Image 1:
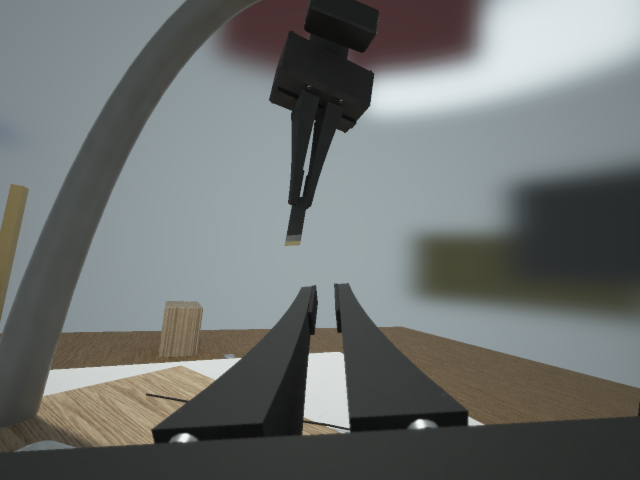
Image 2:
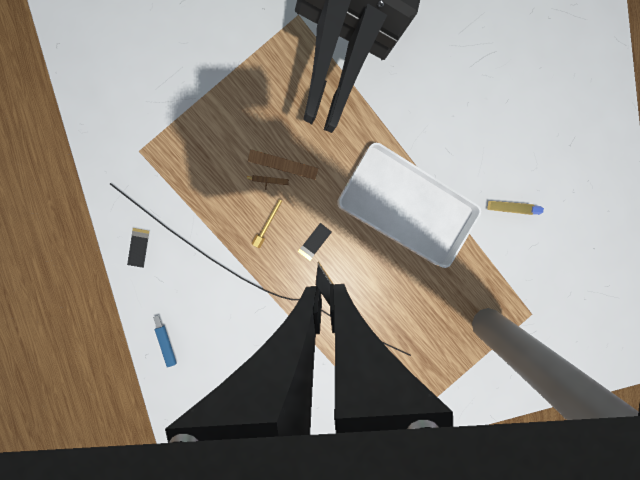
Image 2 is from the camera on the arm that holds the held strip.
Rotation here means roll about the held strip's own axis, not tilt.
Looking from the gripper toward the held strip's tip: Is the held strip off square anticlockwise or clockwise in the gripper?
Anticlockwise

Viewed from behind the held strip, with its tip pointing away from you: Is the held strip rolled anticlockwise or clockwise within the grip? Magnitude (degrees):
27 degrees anticlockwise

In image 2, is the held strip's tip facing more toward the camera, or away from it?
Away

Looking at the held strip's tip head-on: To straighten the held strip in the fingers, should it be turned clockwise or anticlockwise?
Anticlockwise

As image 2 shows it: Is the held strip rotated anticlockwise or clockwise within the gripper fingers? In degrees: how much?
27 degrees anticlockwise
